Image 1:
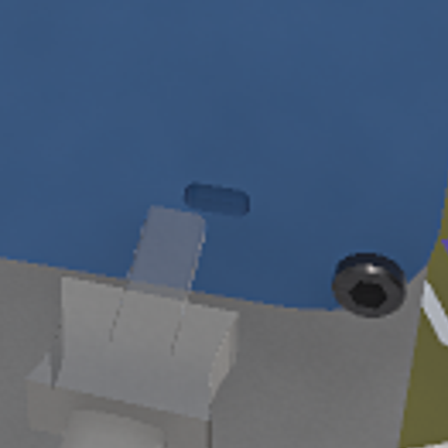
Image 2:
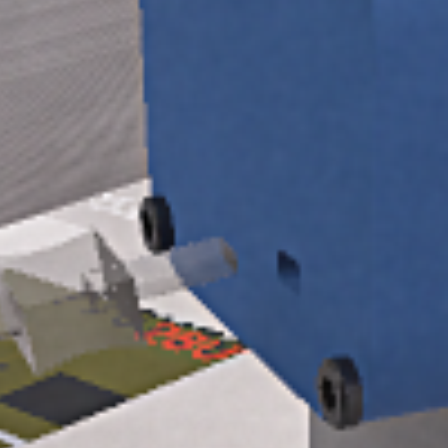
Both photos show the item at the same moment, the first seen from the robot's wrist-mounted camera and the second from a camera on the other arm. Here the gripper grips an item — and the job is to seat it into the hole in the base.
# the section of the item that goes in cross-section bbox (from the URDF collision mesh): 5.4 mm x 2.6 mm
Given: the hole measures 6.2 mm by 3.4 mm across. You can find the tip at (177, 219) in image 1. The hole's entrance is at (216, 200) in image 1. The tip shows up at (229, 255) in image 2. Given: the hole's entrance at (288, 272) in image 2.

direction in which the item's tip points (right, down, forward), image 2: [0.95, -0.28, 0.16]
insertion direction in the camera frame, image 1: [0.24, -0.54, 0.81]
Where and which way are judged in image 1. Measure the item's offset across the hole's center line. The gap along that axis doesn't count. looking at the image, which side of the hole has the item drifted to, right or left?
left
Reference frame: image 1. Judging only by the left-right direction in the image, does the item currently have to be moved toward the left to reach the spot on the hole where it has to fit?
No
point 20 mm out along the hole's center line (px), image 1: (180, 360)
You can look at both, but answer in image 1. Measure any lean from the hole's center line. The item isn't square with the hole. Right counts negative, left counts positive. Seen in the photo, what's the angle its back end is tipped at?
2°
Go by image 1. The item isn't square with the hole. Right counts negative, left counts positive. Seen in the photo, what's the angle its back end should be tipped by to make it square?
-2°
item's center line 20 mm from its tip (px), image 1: (124, 404)
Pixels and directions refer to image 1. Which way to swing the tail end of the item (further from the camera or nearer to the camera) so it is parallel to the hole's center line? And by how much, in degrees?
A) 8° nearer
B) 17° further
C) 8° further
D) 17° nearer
A
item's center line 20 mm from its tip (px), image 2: (31, 309)
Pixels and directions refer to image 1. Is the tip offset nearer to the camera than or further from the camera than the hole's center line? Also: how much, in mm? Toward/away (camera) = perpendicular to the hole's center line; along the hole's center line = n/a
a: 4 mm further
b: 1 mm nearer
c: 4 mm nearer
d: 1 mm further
b
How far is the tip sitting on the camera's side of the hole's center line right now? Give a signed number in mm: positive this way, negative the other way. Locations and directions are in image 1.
1
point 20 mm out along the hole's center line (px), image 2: (90, 303)
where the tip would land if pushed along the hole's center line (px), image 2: (277, 247)
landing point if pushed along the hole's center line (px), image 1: (186, 182)
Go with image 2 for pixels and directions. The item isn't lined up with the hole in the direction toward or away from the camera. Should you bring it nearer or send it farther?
Nearer
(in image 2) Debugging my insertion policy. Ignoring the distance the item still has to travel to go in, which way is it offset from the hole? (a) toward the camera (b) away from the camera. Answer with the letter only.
b
